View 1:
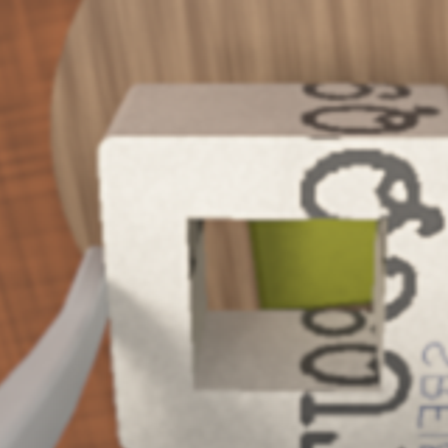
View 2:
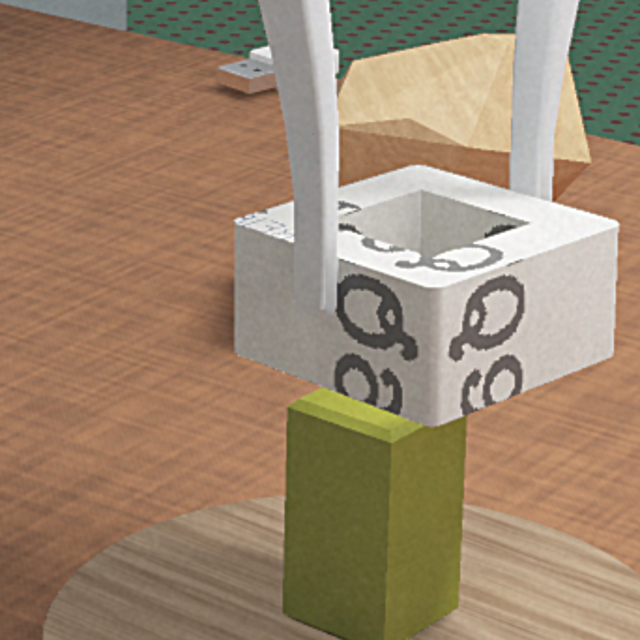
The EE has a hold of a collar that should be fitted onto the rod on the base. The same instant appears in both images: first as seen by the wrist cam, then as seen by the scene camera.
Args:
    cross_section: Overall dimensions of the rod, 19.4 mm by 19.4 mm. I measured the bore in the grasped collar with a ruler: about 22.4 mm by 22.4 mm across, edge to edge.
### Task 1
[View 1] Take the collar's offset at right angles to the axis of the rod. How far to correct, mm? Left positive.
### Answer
-4.1 mm
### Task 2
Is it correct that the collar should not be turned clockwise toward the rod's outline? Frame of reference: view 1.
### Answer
Yes
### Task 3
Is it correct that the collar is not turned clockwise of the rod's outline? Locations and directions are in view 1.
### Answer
No
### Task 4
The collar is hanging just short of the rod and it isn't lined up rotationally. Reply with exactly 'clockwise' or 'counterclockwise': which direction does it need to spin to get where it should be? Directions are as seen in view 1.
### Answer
counterclockwise
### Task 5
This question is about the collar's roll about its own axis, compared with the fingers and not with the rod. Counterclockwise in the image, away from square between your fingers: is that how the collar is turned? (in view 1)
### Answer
Yes
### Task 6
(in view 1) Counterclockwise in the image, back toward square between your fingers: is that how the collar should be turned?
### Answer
No
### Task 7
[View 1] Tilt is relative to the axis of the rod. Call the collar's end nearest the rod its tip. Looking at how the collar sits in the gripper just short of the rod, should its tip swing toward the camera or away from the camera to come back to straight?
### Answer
Its tip should swing 2° away from the camera.
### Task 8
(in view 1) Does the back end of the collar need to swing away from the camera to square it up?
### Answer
No
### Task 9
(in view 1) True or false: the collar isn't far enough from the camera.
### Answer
True
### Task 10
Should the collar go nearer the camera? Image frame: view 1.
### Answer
No
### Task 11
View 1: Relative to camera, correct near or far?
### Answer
Far
